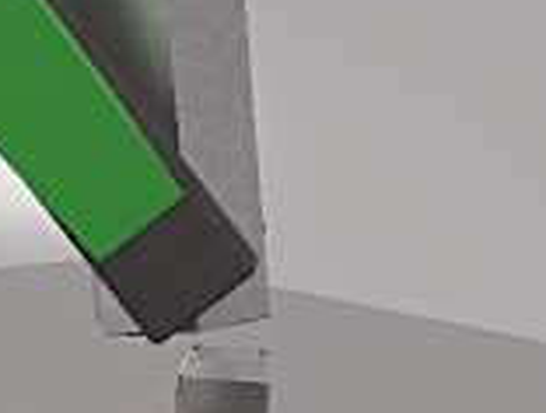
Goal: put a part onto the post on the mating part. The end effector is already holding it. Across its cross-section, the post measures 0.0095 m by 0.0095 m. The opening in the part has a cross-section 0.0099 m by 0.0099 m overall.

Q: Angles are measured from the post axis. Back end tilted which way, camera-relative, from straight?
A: Away from the camera.
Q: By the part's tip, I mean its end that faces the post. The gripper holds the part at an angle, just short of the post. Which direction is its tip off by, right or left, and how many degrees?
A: Right, 9 degrees
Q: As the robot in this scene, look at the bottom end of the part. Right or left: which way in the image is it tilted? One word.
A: right
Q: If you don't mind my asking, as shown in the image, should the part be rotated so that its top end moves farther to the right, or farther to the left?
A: Its top end should move 9° farther to the right.
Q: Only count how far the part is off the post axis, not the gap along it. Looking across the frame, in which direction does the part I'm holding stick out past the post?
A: To the left.
